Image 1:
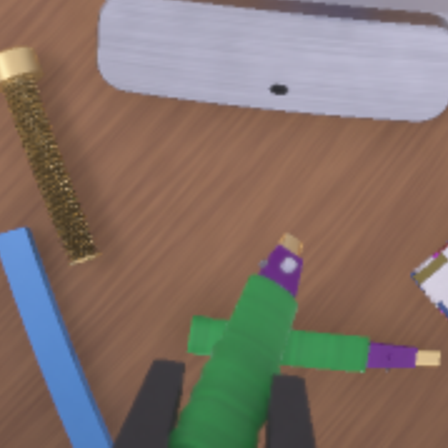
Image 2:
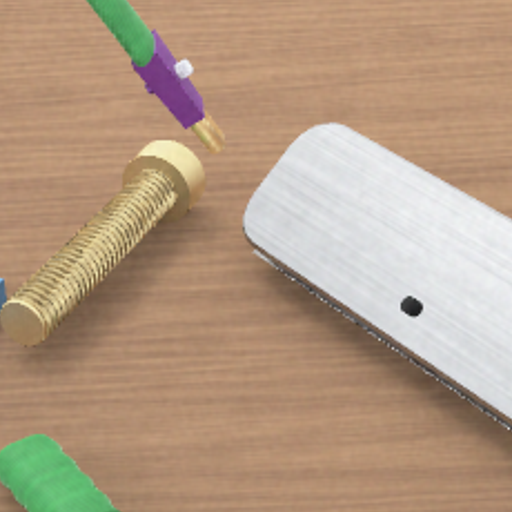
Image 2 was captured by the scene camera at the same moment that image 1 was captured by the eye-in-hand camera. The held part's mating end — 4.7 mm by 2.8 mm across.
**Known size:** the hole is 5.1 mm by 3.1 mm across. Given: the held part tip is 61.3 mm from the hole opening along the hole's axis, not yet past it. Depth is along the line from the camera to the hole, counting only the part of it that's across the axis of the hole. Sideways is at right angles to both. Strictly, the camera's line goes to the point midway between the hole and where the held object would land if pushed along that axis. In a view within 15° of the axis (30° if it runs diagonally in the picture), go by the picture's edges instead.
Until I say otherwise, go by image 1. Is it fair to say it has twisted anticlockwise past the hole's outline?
No
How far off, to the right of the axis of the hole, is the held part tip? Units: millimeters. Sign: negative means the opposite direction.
+3
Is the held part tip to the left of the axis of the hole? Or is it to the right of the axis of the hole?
Right
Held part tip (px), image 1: [291, 242]
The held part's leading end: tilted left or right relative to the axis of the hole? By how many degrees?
10 deg right
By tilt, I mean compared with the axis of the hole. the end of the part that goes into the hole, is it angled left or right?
right
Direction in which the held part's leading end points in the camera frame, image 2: [0.52, 0.69, 0.51]
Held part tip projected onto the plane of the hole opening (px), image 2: [418, 322]
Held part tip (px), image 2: [217, 144]
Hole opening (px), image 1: [279, 89]
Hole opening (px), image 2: [411, 306]
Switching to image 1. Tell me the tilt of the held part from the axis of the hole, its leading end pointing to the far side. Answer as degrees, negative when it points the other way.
+12
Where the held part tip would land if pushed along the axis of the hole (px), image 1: [290, 96]
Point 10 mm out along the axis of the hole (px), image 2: [382, 281]
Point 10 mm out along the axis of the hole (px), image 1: [278, 108]
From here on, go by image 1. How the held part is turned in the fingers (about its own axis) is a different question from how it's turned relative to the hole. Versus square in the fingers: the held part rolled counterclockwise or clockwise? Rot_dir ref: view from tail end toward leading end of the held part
Clockwise
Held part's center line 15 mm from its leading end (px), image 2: [161, 71]
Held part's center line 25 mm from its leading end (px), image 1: [267, 307]
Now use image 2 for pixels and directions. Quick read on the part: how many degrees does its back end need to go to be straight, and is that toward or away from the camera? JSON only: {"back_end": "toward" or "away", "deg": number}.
{"back_end": "toward", "deg": 12}
